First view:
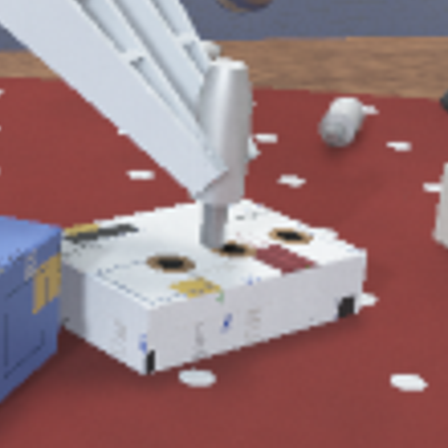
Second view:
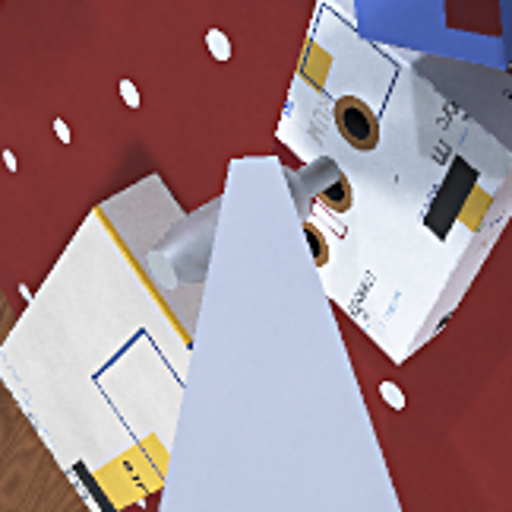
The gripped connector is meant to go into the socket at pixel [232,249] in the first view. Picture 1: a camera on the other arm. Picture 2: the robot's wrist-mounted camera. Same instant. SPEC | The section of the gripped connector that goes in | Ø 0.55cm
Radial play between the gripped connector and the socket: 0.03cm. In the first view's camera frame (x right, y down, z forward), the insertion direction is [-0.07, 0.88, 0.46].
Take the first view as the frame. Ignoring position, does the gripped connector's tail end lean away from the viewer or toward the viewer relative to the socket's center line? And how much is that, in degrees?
1 degree toward

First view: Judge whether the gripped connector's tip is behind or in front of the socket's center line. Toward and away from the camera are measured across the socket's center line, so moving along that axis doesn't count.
in front

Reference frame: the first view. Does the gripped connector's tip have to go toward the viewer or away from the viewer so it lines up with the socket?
away
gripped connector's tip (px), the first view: (211, 245)
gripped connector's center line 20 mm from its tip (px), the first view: (220, 155)
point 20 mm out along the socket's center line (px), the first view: (241, 160)
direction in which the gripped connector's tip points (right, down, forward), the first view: [-0.07, 0.88, 0.47]
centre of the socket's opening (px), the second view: (331, 186)
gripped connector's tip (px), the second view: (331, 167)
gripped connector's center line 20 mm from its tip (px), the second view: (250, 216)
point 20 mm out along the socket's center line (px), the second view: (254, 236)
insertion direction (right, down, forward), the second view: [0.73, -0.44, 0.52]
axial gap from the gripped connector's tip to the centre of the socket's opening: 2.1 mm
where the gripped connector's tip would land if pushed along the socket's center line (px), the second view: (339, 162)
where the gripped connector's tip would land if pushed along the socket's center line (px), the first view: (210, 255)

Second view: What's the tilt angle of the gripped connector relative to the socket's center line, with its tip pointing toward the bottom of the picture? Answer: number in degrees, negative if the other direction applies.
1
